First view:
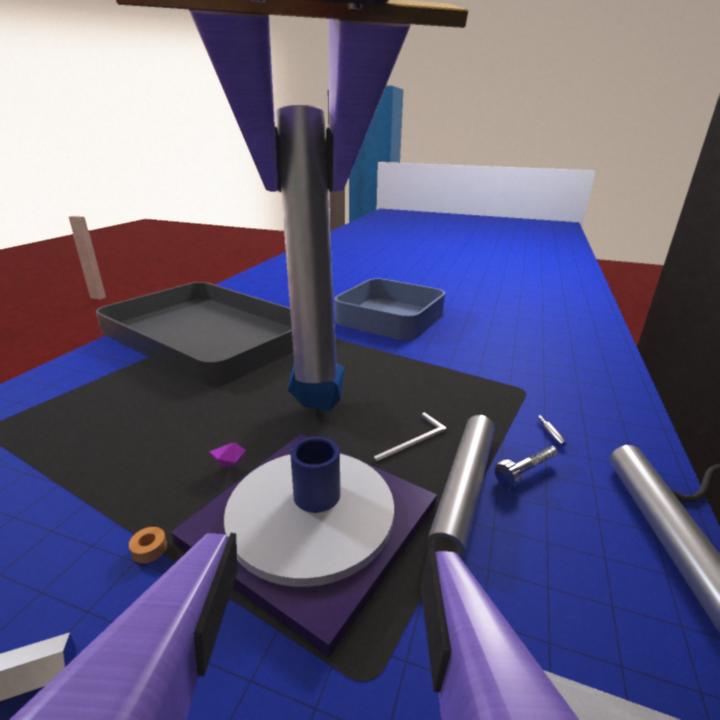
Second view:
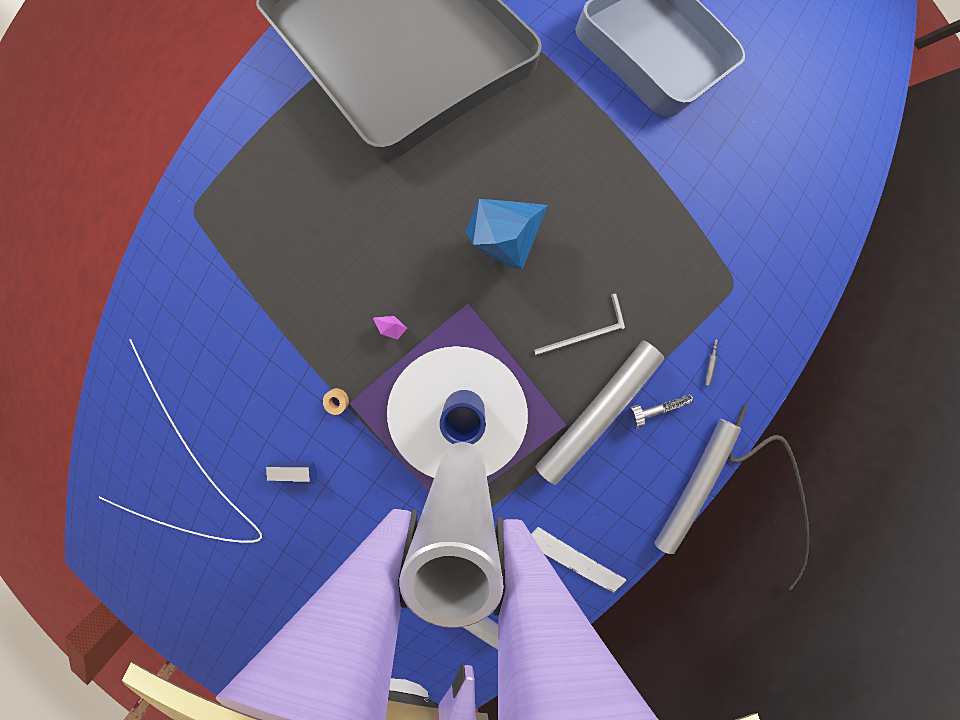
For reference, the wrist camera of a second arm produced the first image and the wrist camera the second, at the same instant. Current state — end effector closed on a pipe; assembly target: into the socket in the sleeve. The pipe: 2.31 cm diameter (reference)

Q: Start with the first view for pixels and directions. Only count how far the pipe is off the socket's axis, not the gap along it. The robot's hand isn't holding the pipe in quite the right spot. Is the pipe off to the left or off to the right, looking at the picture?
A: It's off to the right.
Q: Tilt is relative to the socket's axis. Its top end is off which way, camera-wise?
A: Away from the camera.
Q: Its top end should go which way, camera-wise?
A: Toward the camera.
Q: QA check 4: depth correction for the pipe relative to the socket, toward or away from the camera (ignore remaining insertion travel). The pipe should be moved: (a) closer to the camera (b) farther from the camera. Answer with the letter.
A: b
